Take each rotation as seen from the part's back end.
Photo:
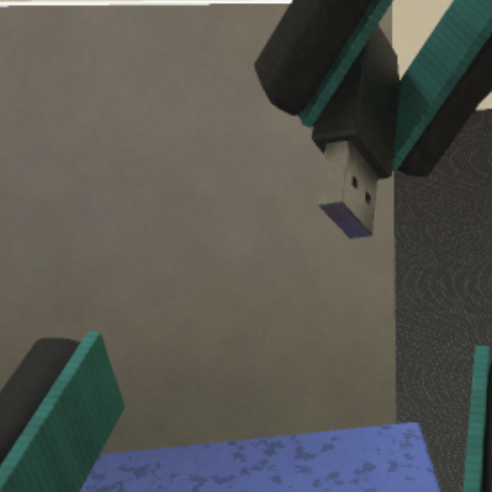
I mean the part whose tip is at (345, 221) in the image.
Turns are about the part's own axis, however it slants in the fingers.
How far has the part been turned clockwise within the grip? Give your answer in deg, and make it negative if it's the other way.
-28
